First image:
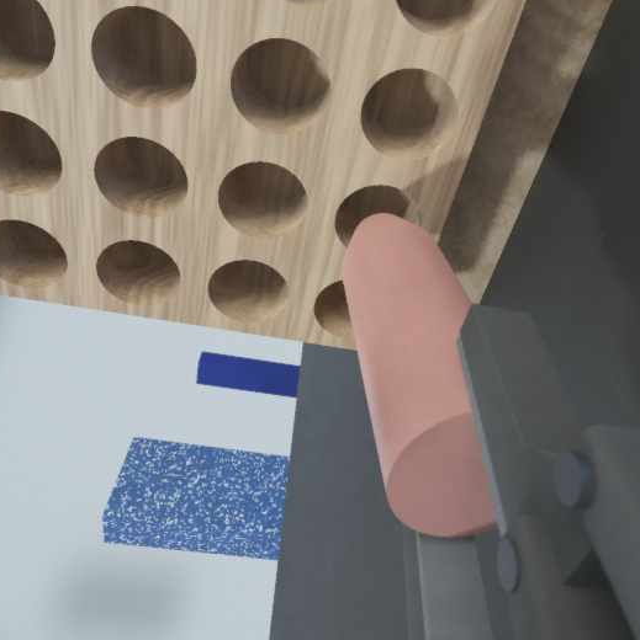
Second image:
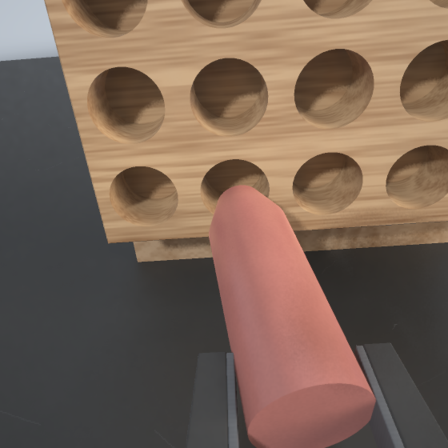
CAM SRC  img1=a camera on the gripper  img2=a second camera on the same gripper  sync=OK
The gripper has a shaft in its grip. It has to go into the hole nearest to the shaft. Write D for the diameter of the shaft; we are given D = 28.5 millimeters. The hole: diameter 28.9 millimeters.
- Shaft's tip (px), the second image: (239, 204)
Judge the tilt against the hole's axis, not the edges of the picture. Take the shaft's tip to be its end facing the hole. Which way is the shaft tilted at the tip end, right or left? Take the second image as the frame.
Left
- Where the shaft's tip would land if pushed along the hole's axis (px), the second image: (238, 191)
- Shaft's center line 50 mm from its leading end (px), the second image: (272, 301)
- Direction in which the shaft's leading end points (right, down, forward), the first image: [-0.13, -0.38, 0.91]
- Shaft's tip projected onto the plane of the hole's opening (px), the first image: (379, 219)
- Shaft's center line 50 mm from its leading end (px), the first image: (420, 342)
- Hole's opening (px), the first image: (378, 223)
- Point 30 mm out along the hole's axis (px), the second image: (238, 230)
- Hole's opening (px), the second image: (234, 191)
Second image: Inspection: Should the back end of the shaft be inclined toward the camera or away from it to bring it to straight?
The back end should be inclined 6° toward the camera.
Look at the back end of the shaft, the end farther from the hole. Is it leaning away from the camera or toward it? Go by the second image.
Away
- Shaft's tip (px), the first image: (381, 239)
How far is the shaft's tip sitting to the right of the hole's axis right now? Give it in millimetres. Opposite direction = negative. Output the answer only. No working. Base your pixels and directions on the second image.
+1
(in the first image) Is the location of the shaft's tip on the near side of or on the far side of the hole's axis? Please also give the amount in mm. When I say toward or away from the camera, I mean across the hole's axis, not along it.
Near side, 1 mm
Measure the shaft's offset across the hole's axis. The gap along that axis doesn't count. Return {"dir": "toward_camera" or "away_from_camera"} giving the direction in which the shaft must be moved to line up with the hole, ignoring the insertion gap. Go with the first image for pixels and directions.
{"dir": "away_from_camera"}
